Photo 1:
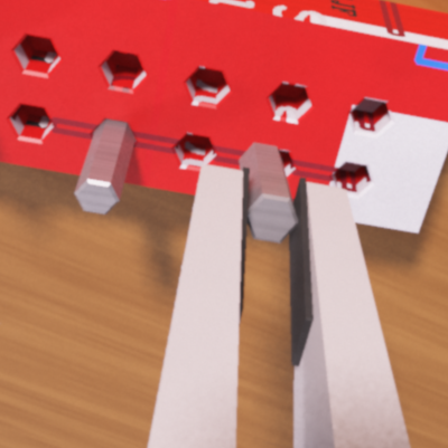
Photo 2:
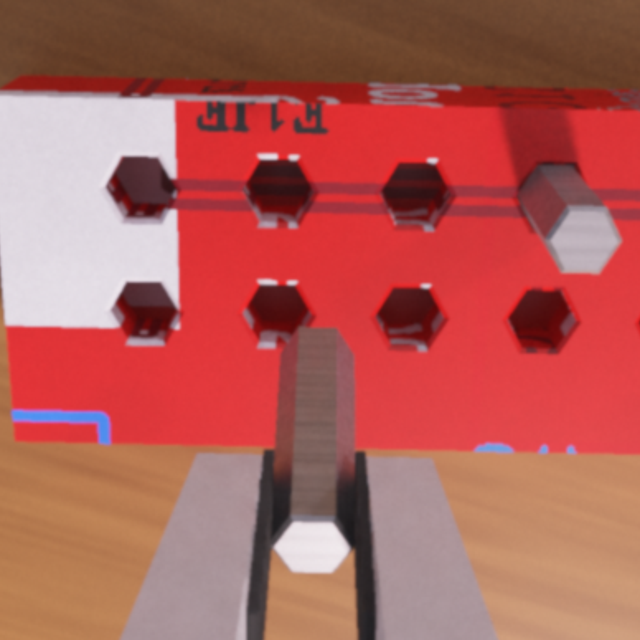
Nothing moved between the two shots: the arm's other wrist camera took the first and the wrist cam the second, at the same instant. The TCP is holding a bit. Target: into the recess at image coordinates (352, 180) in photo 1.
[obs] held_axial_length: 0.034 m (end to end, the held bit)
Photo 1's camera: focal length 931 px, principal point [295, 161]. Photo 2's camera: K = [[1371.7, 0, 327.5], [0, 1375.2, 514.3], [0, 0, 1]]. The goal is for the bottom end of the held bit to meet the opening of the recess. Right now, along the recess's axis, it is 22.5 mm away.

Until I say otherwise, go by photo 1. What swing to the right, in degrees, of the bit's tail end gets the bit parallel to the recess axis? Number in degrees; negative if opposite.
-5
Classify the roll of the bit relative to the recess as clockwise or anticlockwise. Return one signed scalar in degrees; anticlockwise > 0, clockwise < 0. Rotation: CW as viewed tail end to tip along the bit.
0
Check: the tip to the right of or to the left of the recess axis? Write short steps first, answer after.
Tip at [261, 162], recess at [352, 180]
Gap along the axis ≈ 22.5 mm
Pushed straight in, it lands at [262, 107]
Its miss has a component of 84.8 px to the left
Scale that way ≈ 4.55 px/mm
Offset = 84.8 / 4.55 = 18.6 mm
Answer: Left
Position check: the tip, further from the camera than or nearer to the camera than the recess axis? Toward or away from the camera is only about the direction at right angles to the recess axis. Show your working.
Photo 1: tip at [261, 162], recess at [352, 180]
Photo 2: tip at [317, 352], recess at [139, 188]
Let g be the gap along the axis, d the offset away from photo 1's camera, and s the offset to the right in photo 1
s ≈ -18.6 mm
In photo 1 it looks -5.6 mm out along the axis: 0.55 g + 0.83 d + 0.07 s = -5.6
In photo 2 it looks 4.6 mm out along the axis: 0.23 g - 0.64 d + 0.73 s = 4.6
Solving: g = 22.7 mm, d = -20.2 mm
Answer: Nearer
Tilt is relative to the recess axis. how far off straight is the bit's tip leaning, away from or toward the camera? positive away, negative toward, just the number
+16°
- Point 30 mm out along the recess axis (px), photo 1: [362, 262]
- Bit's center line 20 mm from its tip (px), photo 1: [267, 193]
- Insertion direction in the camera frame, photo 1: [-0.02, -0.53, 0.85]
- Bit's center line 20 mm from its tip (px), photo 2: [314, 458]
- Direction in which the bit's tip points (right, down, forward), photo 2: [0.01, -0.66, 0.75]
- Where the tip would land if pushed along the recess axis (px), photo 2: [318, 299]
